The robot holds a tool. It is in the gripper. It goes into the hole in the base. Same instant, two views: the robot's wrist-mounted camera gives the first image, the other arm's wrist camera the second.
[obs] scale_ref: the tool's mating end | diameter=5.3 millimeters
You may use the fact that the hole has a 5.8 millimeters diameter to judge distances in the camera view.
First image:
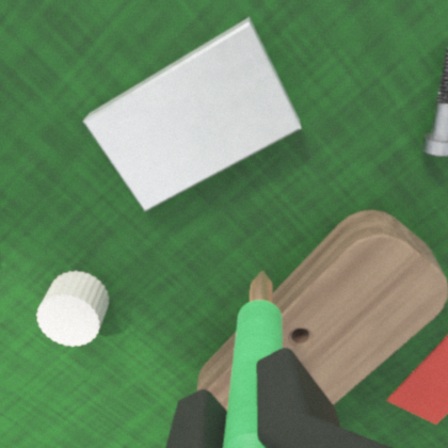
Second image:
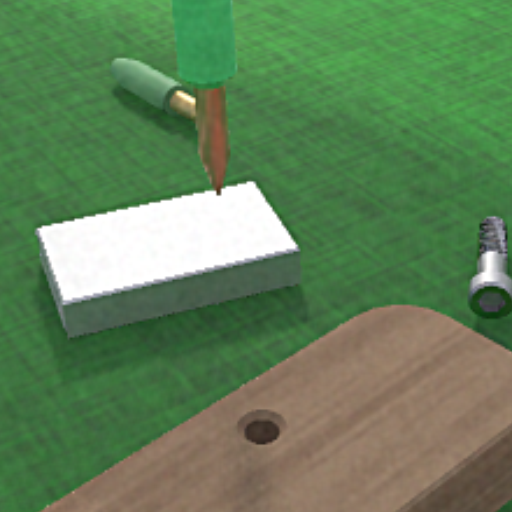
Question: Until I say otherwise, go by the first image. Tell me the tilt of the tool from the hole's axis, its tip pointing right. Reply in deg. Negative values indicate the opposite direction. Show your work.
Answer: Tip at [262, 272]
50 mm back along its center line: [256, 396]
If it were straight, that would be at [264, 407]
The difference has a component of 7.4 px left
At about 5.54 px/mm, that's 7.4 / 5.54 = 1.3 mm
Its back end leans asin(1.3 / 50) = 1° that way, so its tip points right
Answer: 1
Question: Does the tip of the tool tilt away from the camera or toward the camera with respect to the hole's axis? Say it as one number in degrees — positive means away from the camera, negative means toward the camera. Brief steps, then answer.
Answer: Tip at [262, 272]
50 mm back along its center line: [256, 396]
If it were straight, that would be at [264, 407]
The difference has a component of 11.4 px toward the camera
At about 4.2 px/mm, that's 11.4 / 4.2 = 2.7 mm
Its back end leans asin(2.7 / 50) = 3° that way, so its tip points away from the camera
Answer: 3
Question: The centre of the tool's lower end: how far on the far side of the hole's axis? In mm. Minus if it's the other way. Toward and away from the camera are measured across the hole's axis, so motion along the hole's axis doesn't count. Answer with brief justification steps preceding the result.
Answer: The first image: tip at [262, 272], hole at [300, 337]
The second image: tip at [218, 195], hole at [261, 426]
Let g be the gap along the axis, d the offset away from the first image's camera, and s the offset to the right in the first image
s ≈ -9.3 mm
In the first image it looks -17.4 mm out along the axis: 0.58 g + 0.81 d + 0.03 s = -17.4
In the second image it looks 40.4 mm out along the axis: 0.73 g - 0.68 d - 0.07 s = 40.4
Solving: g = 20.9 mm, d = -36.1 mm
Answer: -36.1
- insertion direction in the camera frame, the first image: [0.00, -0.56, 0.83]
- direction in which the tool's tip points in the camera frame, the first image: [0.03, -0.51, 0.86]
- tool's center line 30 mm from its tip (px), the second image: [204, 31]
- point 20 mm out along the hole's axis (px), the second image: [257, 328]
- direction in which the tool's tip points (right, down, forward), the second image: [0.08, 0.84, 0.53]
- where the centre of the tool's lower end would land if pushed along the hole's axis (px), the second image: [224, 291]
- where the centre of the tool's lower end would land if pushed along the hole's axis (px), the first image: [261, 235]
